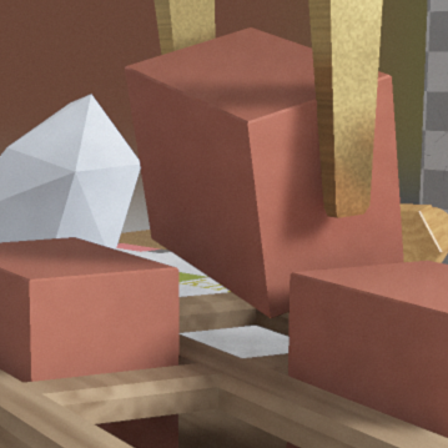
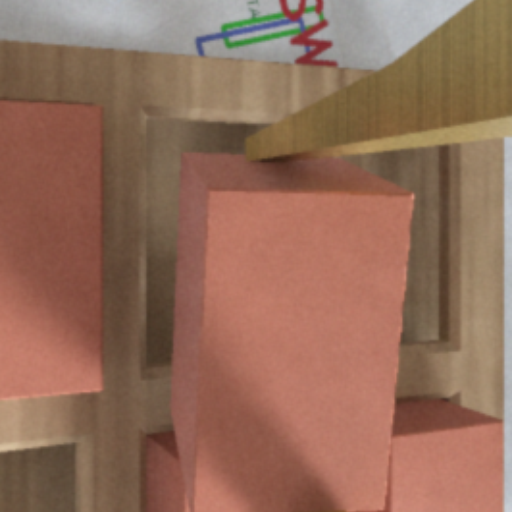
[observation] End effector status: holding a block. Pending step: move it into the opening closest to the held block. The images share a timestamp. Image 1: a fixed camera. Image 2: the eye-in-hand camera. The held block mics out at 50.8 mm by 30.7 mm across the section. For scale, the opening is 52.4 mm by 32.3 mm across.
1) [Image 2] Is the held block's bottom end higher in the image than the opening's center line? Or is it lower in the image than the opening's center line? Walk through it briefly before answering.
Leading end at (253, 283), opening at (221, 241)
Gap along the axis ≈ 16.6 mm
Pushed straight in, it lands at (221, 277)
Its miss has a component of 35.7 px down in the image
Scale that way ≈ 4.68 px/mm
Offset = 35.7 / 4.68 = 7.6 mm
Answer: Lower
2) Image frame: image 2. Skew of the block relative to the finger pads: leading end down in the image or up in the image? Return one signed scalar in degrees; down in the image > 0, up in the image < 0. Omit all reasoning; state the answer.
-11
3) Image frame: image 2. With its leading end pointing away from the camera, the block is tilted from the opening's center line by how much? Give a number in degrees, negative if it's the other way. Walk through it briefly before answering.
Leading end at (253, 283)
30 mm back along its center line: (286, 335)
If it were straight, that would be at (330, 299)
The difference has a component of 34.3 px closer to the camera
At about 5.39 px/mm, that's 34.3 / 5.39 = 6.4 mm
Its tail end leans asin(6.4 / 30) = 12° that way, so its leading end points farther from the camera
Answer: 12
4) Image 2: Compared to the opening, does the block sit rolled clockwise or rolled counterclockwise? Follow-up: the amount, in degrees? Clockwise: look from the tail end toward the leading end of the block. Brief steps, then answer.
Across its leading end, its midline runs from (175, 283) to (329, 284)
Matched to the opening, that would run from (175, 283) to (329, 284)
So it's rolled about 0°
Answer: 0 degrees
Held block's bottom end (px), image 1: (270, 254)
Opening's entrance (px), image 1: (251, 325)
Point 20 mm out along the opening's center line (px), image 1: (252, 233)
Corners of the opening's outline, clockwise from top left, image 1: (133, 311), (256, 300), (384, 340), (246, 355)
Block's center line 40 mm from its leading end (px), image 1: (249, 71)
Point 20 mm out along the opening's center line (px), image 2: (261, 245)
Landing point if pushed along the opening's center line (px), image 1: (269, 331)
